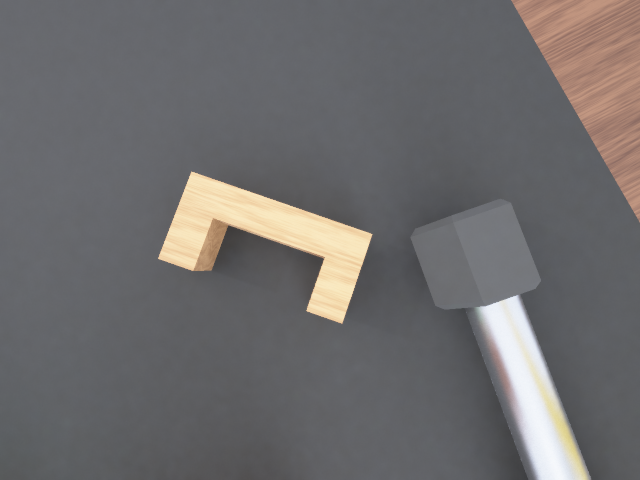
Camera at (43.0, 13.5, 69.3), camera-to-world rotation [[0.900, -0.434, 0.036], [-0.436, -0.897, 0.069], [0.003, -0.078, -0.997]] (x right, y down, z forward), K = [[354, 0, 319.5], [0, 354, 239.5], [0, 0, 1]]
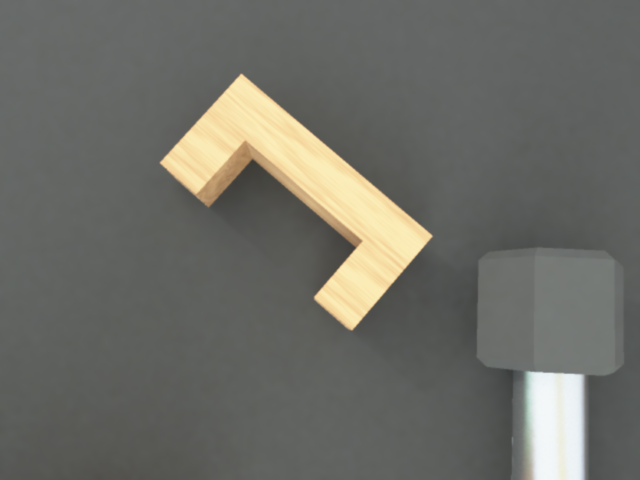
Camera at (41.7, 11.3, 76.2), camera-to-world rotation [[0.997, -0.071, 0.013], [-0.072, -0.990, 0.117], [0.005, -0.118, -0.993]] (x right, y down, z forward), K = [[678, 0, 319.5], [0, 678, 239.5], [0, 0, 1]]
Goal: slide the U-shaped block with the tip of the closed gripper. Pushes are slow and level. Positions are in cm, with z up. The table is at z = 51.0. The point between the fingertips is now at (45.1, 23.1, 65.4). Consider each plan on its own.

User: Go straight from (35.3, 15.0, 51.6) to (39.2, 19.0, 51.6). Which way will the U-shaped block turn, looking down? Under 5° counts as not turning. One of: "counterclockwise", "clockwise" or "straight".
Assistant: clockwise

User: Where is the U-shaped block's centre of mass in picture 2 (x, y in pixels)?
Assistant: (305, 195)

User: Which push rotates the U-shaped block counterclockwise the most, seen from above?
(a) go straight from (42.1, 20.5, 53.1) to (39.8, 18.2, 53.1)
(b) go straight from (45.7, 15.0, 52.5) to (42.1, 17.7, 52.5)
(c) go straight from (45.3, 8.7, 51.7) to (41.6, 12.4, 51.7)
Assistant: (a)
